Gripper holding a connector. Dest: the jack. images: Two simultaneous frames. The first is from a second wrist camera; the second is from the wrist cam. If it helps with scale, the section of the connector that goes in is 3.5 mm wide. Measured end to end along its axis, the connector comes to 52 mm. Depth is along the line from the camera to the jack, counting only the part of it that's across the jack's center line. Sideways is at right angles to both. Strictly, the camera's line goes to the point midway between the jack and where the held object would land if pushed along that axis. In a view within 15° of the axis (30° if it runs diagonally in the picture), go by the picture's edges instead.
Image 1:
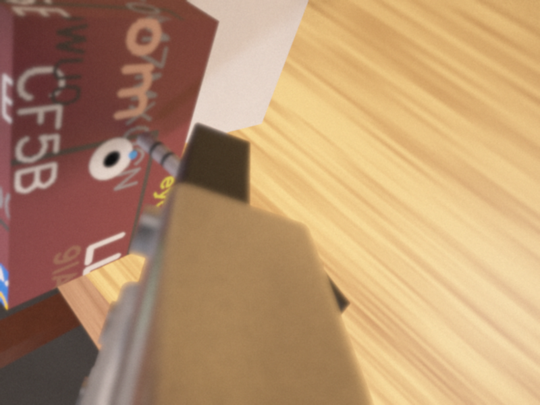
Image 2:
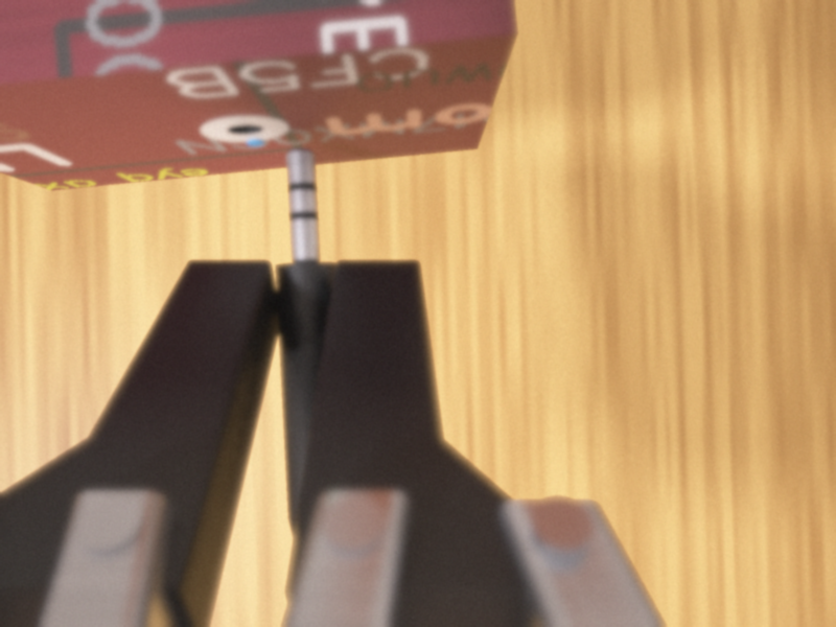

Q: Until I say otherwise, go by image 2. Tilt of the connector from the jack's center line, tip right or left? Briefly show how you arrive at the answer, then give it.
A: Tip at (300, 150)
30 mm back along its center line: (312, 394)
If it were straight, that would be at (323, 393)
The difference has a component of 11.0 px left
At about 8.24 px/mm, that's 11.0 / 8.24 = 1.3 mm
Its rear end leans asin(1.3 / 30) = 2° that way, so its tip points right
=> right
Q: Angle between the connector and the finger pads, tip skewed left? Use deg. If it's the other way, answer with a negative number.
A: 3
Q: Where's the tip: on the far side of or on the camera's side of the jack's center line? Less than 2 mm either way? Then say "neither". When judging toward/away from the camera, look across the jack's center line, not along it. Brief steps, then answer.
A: Image 2: tip at (300, 150), jack at (245, 129)
Image 1: tip at (142, 136), jack at (111, 159)
Let g be the gap along the axis, d the offset away from image 2's camera, and s the offset to the right in image 2
s ≈ 6.2 mm
In image 2 it looks 2.7 mm out along the axis: 0.96 g + 0.28 d - 0.01 s = 2.7
In image 1 it looks -7.4 mm across the axis (down is positive): -0.58 d - 0.81 s = -7.4
Solving: g = 1.7 mm, d = 4.1 mm
=> far side
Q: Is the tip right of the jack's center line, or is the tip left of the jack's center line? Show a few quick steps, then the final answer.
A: Tip at (300, 150), jack at (245, 129)
Gap along the axis ≈ 1.7 mm
Pushed straight in, it lands at (299, 136)
Its miss has a component of 52.9 px right
Scale that way ≈ 8.54 px/mm
Offset = 52.9 / 8.54 = 6.2 mm
=> right
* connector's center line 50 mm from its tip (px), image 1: (331, 306)
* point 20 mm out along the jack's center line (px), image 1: (177, 217)
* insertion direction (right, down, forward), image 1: [-0.73, -0.58, 0.35]
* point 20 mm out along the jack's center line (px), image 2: (261, 302)
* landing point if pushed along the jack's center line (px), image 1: (137, 132)
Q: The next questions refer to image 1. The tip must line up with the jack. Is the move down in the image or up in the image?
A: down
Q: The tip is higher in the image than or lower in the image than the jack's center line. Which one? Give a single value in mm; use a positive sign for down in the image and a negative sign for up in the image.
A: -7.4
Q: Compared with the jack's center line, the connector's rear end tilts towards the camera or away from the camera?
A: away
